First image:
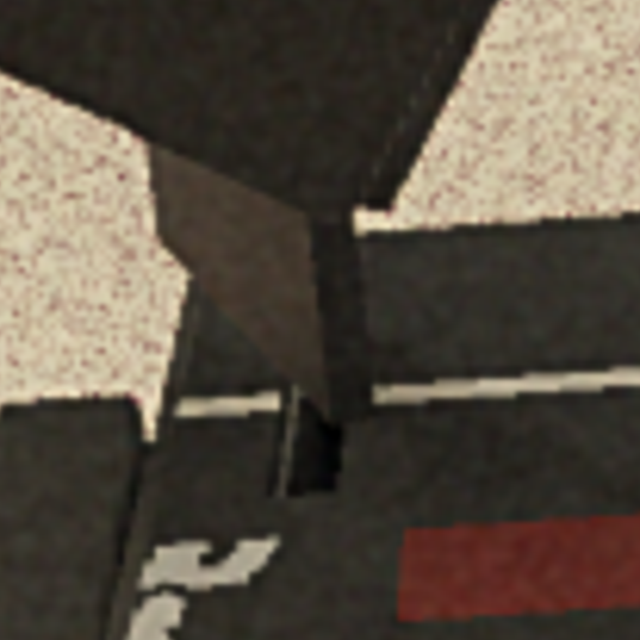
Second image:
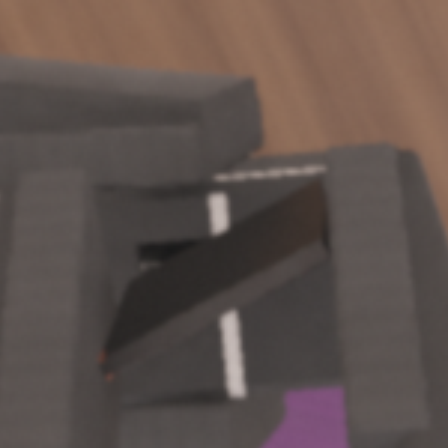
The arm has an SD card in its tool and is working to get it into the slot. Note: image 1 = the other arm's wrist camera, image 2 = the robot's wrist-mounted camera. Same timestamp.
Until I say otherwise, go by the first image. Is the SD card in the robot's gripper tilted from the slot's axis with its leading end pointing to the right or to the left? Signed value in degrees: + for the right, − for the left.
0

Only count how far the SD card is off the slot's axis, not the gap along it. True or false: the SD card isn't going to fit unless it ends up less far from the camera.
False

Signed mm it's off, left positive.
2 mm

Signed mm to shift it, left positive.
-2 mm

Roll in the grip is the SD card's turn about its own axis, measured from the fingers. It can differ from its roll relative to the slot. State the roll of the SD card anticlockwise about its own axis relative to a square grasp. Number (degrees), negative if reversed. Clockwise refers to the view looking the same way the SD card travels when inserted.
24

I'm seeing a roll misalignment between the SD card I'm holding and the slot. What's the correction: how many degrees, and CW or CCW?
24° CW

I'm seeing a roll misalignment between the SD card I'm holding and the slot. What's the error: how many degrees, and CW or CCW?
24° CCW

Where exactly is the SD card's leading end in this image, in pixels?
[261, 326]

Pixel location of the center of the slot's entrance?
[318, 373]

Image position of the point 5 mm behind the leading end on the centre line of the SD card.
[248, 225]

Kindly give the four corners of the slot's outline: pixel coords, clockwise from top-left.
[300, 269], [364, 264], [337, 493], [265, 498]

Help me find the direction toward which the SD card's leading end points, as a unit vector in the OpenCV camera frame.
[0.08, 0.88, 0.47]

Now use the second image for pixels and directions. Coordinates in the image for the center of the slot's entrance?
[247, 248]

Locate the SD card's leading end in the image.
[227, 237]

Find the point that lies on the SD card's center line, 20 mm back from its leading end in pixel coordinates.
[219, 279]

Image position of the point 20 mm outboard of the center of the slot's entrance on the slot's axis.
[241, 290]

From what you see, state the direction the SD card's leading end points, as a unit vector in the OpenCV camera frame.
[0.02, -0.23, 0.97]

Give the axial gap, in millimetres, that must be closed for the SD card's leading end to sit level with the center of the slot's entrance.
3 mm

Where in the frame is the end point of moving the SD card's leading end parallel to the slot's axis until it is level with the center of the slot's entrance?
[229, 231]

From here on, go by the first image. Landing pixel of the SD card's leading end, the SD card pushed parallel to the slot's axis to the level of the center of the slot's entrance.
[269, 393]
